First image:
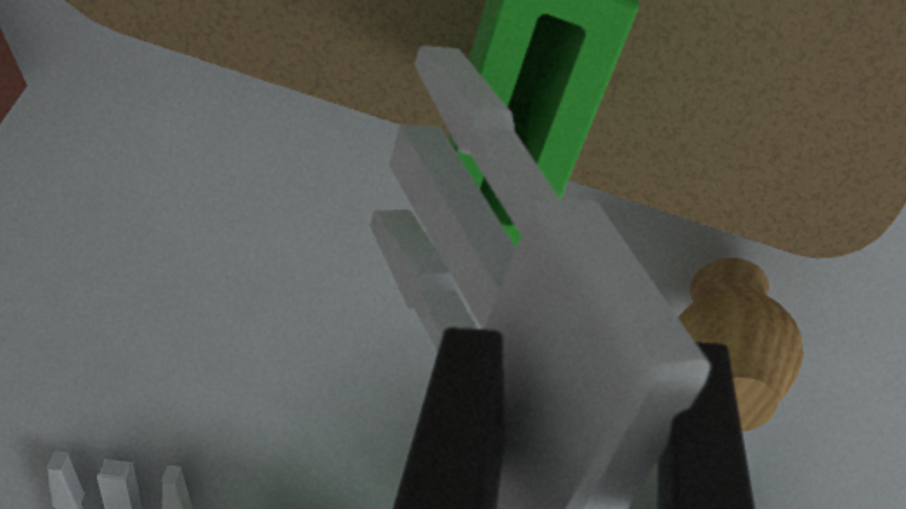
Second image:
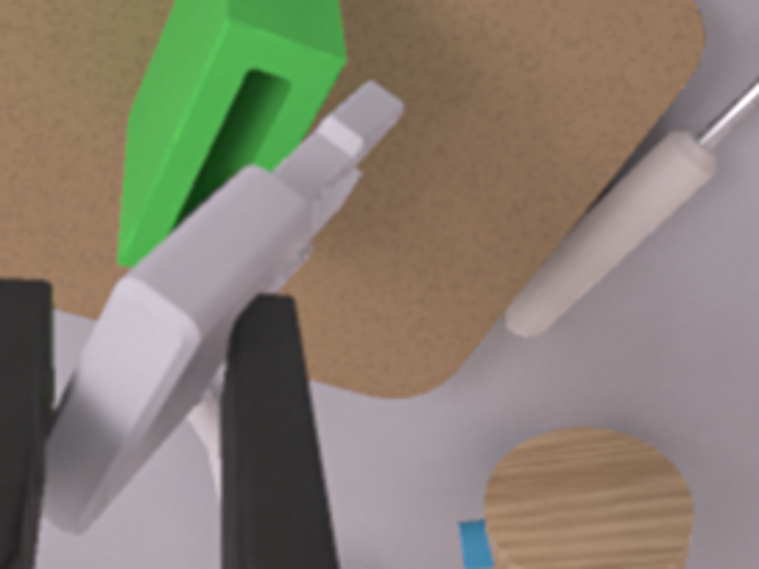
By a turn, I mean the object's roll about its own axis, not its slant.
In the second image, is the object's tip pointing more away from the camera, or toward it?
away
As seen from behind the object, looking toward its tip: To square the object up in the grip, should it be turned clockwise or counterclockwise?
counterclockwise
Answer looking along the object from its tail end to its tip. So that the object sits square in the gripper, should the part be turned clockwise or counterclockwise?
counterclockwise
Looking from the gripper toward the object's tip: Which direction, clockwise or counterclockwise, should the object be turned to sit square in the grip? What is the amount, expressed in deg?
20 degrees counterclockwise
